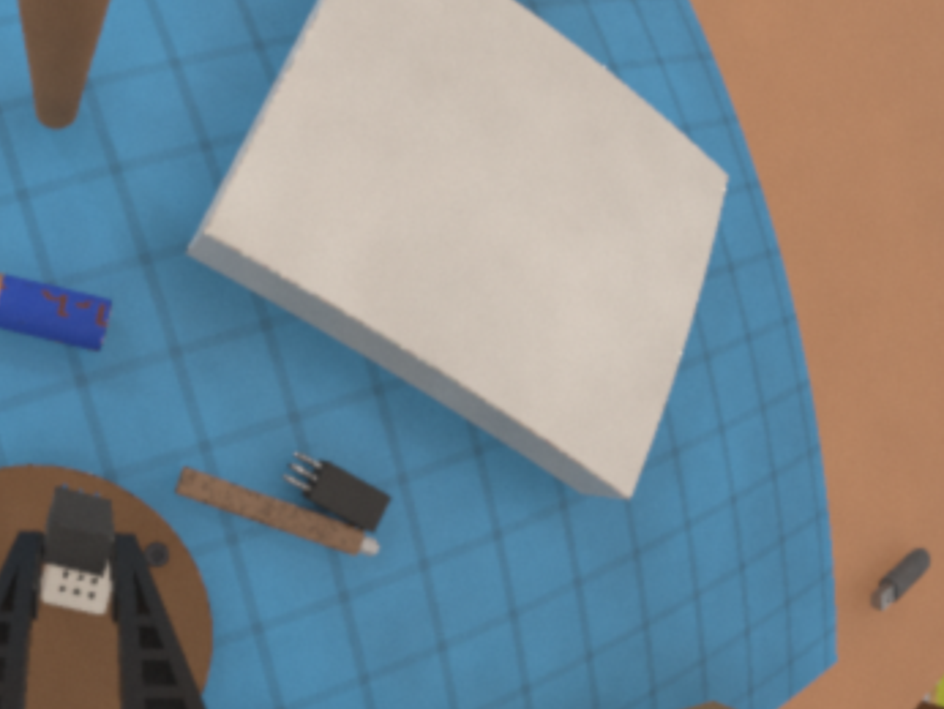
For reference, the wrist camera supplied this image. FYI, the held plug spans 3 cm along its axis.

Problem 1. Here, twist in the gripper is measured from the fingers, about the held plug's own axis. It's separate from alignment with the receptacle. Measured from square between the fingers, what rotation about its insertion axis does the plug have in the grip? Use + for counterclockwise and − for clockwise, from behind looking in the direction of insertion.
-13.4°
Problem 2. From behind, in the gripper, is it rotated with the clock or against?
with
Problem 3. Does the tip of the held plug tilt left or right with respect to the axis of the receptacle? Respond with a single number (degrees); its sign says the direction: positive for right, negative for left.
3.0
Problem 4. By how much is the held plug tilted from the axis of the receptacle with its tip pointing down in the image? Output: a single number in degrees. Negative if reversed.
-12.1
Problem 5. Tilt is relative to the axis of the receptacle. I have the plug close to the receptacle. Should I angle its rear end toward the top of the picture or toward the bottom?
Top
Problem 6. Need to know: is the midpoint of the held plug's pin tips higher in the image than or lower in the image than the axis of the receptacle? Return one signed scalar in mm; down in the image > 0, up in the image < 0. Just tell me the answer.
-22
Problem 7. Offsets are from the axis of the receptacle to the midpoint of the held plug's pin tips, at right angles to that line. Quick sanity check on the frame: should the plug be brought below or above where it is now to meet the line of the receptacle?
Below
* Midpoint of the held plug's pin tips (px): [78, 499]
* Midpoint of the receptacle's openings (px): [78, 585]
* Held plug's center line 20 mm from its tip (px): [78, 531]
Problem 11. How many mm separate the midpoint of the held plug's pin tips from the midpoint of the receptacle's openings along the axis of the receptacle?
Can't tell exactly when looking along the axis: about 6 to 27 mm. A look from the side would help.
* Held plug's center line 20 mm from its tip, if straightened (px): [83, 508]
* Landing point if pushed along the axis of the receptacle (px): [75, 492]
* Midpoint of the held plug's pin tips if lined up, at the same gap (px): [82, 601]
